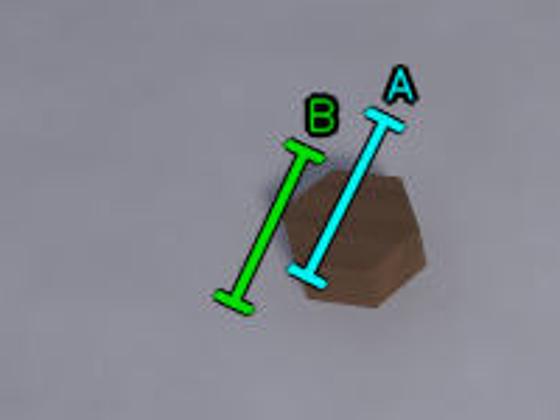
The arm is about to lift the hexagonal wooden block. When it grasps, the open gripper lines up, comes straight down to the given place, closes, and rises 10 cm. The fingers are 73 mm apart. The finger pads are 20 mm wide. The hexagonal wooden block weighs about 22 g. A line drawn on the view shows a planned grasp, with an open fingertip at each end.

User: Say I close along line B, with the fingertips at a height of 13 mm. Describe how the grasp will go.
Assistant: A finger catches its edge, and pushes it aside.
